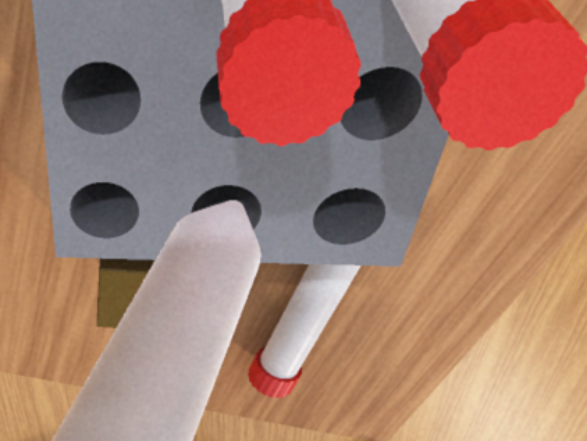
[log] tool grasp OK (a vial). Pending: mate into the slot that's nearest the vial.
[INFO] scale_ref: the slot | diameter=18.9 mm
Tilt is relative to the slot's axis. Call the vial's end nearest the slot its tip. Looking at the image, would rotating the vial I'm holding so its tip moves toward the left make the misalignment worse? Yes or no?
No
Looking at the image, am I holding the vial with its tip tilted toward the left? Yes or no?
No
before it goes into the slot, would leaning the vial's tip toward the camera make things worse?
no
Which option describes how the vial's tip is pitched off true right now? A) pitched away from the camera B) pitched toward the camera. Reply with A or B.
A
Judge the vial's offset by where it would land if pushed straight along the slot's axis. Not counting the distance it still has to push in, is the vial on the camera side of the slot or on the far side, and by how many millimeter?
On the camera side, 1.6 mm.
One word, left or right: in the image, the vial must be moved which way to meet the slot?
right
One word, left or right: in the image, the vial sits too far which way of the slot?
left
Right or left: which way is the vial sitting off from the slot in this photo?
left
